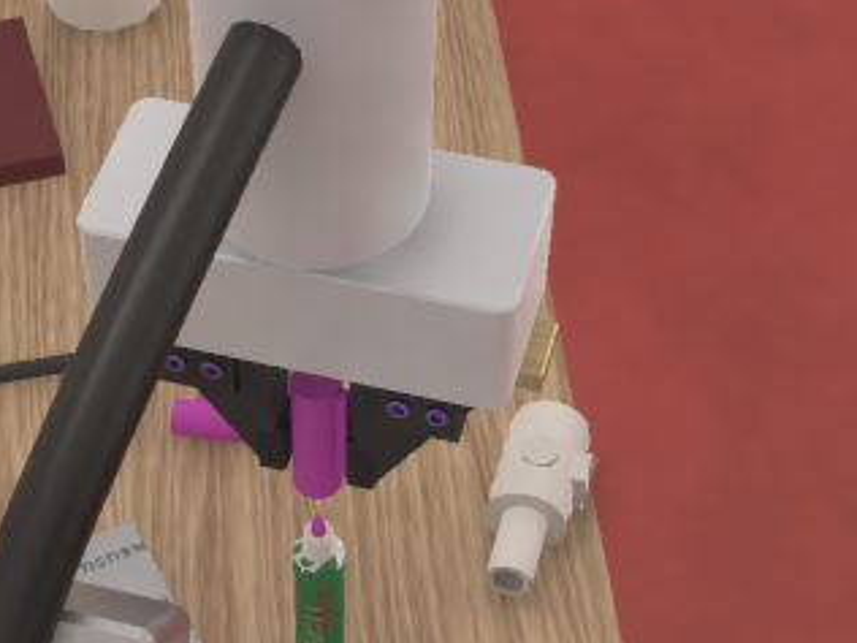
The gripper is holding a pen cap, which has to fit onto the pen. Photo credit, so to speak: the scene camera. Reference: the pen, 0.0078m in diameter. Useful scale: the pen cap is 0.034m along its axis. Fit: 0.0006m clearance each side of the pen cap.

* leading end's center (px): [318, 480]
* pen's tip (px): [318, 518]
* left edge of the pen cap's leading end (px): [293, 481]
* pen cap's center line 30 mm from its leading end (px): [316, 393]
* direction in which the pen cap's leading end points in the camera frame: [0.04, 0.59, 0.80]
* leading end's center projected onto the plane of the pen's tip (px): [319, 552]
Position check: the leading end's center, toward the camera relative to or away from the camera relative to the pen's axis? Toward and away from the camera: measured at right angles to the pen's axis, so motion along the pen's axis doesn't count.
toward
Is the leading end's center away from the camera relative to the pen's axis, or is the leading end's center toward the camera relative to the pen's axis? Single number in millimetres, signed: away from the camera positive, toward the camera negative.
-10.1
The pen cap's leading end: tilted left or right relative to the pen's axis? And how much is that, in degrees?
0 degrees
